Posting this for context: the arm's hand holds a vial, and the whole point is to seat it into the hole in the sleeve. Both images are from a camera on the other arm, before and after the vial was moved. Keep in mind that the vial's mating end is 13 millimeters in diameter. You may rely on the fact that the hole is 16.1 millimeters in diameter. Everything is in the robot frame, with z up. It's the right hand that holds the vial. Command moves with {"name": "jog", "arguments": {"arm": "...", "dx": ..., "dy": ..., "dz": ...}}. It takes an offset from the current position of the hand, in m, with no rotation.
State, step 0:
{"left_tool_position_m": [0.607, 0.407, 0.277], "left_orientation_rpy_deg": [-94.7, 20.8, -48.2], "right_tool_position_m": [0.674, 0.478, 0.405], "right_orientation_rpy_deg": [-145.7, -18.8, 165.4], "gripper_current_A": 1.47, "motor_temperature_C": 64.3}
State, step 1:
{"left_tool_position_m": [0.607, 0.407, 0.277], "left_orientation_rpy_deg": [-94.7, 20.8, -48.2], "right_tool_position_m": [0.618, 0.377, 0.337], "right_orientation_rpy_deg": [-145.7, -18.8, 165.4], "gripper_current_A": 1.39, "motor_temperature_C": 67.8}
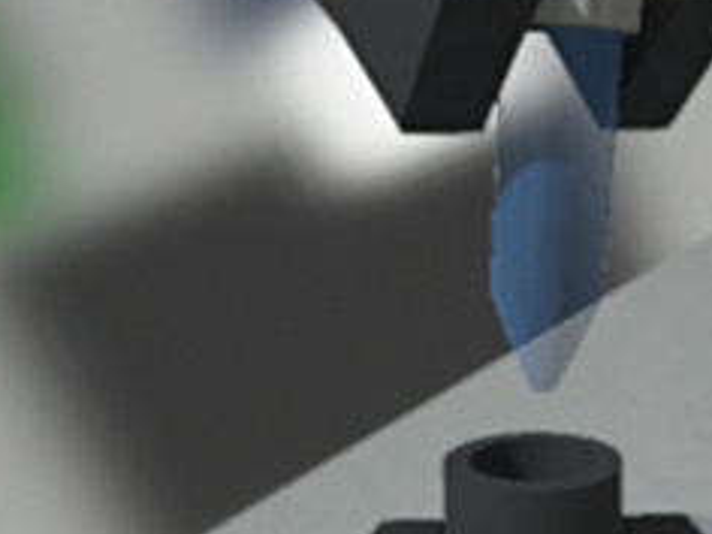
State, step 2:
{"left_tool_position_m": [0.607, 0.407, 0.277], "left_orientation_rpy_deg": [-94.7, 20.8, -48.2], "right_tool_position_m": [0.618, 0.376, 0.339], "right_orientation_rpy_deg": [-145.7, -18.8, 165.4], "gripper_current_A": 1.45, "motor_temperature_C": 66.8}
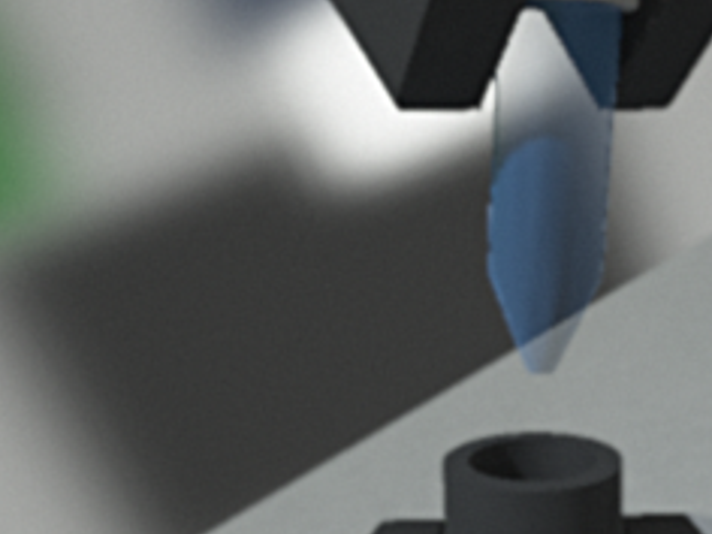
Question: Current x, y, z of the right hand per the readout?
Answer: [0.618, 0.376, 0.339]
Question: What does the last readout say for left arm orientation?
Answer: [-94.7, 20.8, -48.2]
